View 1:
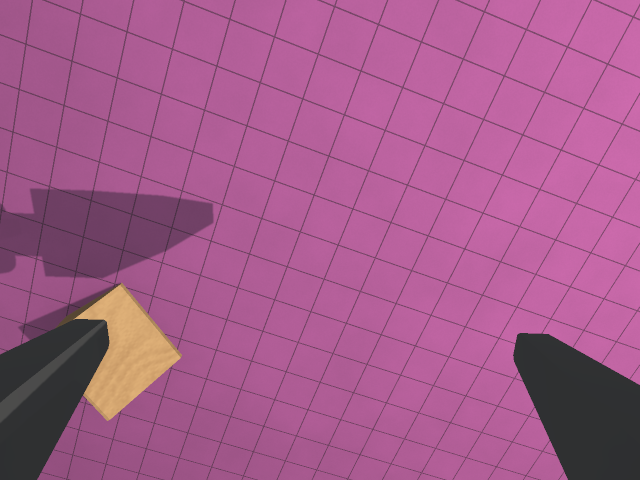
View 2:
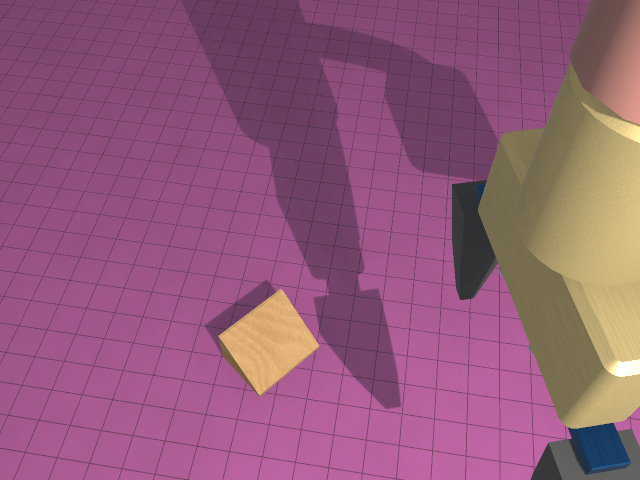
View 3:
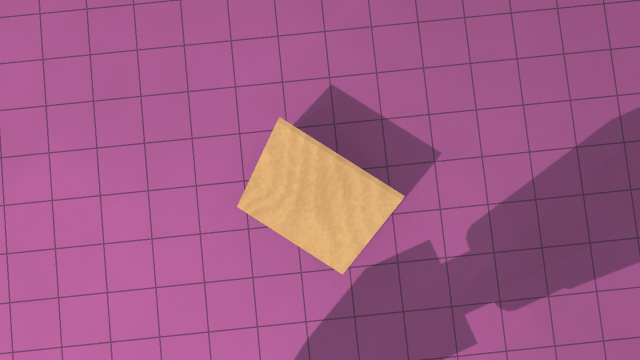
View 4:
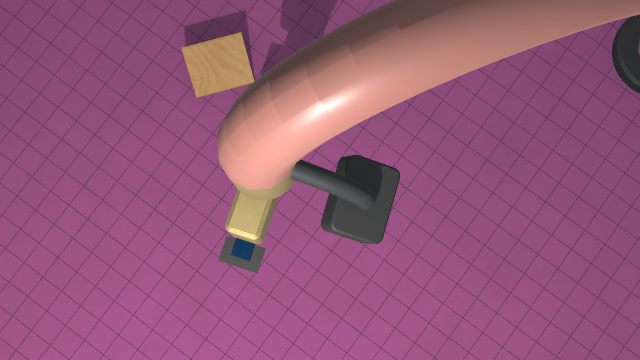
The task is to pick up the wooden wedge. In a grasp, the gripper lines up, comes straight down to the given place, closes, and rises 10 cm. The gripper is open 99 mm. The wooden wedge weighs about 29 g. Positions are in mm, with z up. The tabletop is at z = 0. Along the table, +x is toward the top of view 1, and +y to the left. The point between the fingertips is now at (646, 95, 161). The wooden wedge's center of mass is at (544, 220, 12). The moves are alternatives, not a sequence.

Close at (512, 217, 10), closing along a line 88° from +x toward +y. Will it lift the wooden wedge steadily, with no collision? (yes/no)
no

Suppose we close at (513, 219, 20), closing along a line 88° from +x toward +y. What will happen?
It slips out as the fingers close.

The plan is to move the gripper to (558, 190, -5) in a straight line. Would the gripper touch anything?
Yes
